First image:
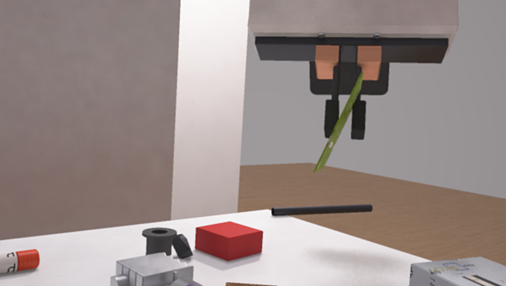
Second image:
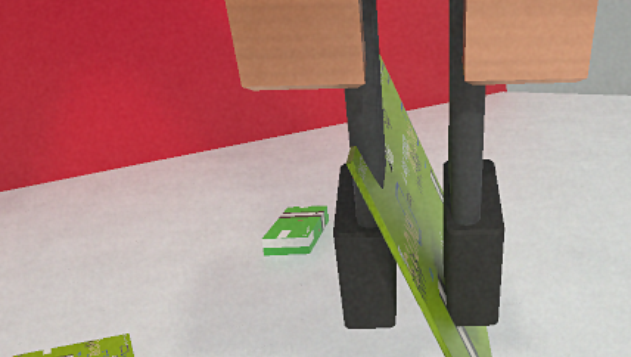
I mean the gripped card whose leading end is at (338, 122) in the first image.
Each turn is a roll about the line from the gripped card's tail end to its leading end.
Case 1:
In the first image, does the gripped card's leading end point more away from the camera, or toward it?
Toward

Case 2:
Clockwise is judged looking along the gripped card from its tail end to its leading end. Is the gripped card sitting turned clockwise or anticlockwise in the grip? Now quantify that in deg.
Anticlockwise, 23 deg

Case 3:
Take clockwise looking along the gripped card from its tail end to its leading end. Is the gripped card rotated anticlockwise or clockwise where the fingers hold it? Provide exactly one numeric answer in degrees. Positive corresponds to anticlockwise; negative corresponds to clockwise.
+23

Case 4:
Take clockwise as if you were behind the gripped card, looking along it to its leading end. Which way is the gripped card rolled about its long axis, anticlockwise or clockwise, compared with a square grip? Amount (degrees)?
Anticlockwise, 23 deg

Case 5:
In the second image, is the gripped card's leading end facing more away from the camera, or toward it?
Away
